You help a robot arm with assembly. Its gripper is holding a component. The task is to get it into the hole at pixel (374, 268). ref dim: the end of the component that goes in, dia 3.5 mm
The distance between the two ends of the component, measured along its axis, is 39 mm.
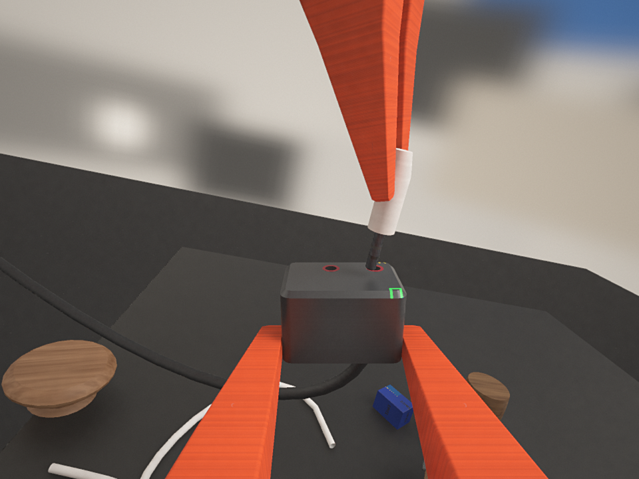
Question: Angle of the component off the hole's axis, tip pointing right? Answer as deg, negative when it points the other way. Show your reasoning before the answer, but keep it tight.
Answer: Tip at (370, 268)
30 mm back along its center line: (394, 181)
If it were straight, that would be at (374, 178)
The difference has a component of 20.5 px right
At about 3.32 px/mm, that's 20.5 / 3.32 = 6.2 mm
Its back end leans asin(6.2 / 30) = 12° that way, so its tip points left
So: -12
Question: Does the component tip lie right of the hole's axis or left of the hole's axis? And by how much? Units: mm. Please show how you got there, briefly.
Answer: Tip at (370, 268), hole at (374, 268)
Gap along the axis ≈ 2.5 mm
Pushed straight in, it lands at (369, 275)
Its miss has a component of 4.8 px left
Scale that way ≈ 2.95 px/mm
Offset = 4.8 / 2.95 = 1.6 mm
So: left, 1.6 mm
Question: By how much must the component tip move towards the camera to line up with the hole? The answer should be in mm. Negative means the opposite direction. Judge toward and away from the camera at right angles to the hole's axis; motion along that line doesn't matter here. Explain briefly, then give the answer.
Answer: Tip at (370, 268), hole at (374, 268)
Gap along the axis ≈ 2.5 mm
Pushed straight in, it lands at (369, 275)
Its miss has a component of 7.5 px closer to the camera
Scale that way ≈ 1.13 px/mm
Offset = 7.5 / 1.13 = 6.6 mm
So: -6.6
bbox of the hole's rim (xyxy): [369, 266, 380, 270]
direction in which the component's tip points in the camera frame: [-0.20, 0.92, 0.35]
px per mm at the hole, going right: 2.9
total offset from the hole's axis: 6.8 mm
